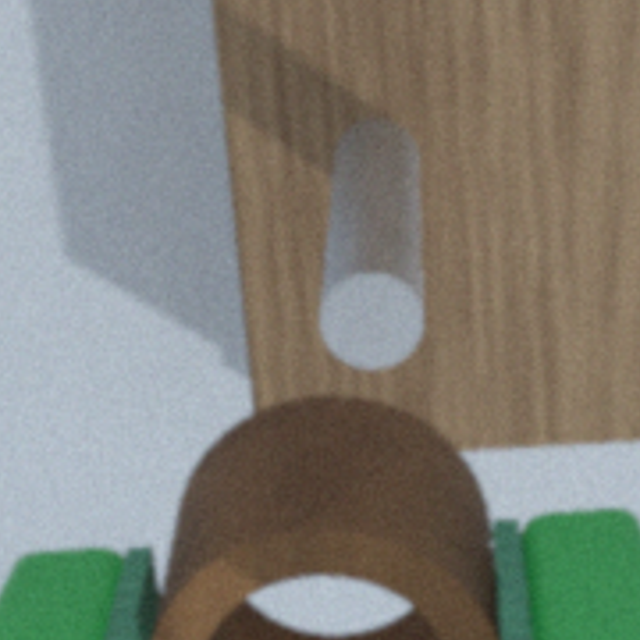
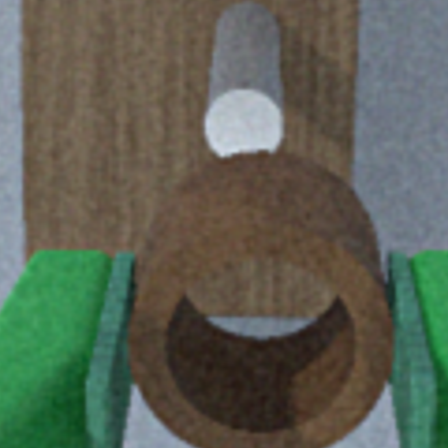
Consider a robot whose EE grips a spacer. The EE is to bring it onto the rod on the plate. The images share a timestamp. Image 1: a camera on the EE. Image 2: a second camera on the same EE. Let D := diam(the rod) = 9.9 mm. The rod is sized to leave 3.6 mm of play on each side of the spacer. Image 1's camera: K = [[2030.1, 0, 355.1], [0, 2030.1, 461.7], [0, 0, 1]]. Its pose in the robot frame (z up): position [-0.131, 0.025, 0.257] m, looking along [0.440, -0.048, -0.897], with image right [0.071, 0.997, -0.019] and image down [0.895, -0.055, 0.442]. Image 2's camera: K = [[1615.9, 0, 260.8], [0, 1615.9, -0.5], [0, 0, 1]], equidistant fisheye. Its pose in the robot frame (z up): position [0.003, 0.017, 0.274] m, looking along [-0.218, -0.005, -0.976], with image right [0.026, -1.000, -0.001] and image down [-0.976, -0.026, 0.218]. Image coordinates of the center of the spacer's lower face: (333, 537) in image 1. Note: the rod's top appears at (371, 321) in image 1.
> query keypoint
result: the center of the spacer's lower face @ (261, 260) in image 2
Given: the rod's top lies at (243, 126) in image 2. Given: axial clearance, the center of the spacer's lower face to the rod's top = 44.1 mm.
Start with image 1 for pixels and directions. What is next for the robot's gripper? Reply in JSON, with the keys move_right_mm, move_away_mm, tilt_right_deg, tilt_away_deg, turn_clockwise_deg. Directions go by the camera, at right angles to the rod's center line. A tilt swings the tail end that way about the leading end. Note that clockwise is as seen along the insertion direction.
{"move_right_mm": 2.4, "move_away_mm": 0.4, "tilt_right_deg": 0, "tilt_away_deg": 0, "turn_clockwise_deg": 0}
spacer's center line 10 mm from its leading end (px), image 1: (330, 603)
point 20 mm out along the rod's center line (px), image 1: (368, 409)
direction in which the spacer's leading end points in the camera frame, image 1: [0.02, -0.44, 0.90]
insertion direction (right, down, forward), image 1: [0.02, -0.44, 0.90]
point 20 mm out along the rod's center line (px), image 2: (242, 177)
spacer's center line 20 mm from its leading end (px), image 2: (261, 342)
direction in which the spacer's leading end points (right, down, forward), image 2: [0.00, -0.22, 0.98]
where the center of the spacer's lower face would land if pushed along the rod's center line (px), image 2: (262, 131)
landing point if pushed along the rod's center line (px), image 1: (346, 316)

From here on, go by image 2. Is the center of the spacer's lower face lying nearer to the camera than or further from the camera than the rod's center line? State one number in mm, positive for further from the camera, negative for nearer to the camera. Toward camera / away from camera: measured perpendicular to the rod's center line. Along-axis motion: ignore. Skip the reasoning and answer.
0.7

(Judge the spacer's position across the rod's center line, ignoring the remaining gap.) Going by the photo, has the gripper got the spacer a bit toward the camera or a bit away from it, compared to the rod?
A bit away from the camera, 0.7 mm.
